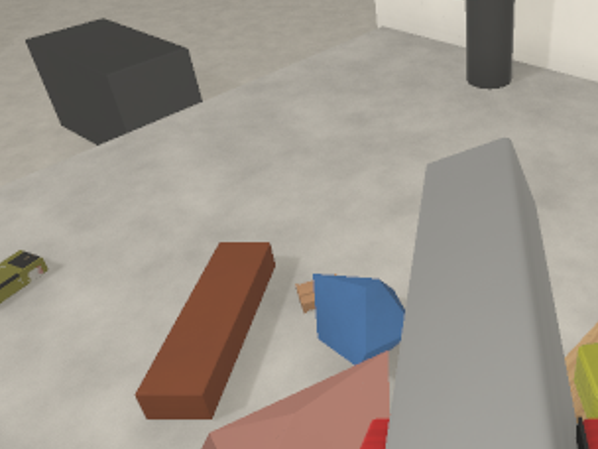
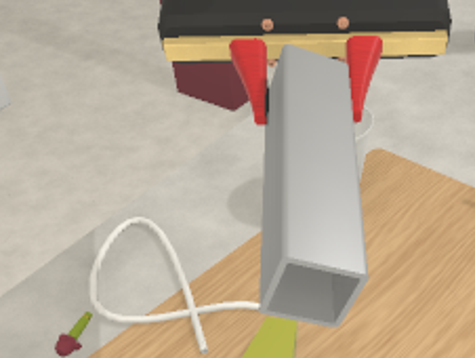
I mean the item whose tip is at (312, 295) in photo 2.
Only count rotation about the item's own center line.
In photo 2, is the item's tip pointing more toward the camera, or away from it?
Toward
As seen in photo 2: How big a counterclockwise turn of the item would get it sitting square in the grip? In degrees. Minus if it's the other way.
21
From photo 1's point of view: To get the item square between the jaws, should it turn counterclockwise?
No
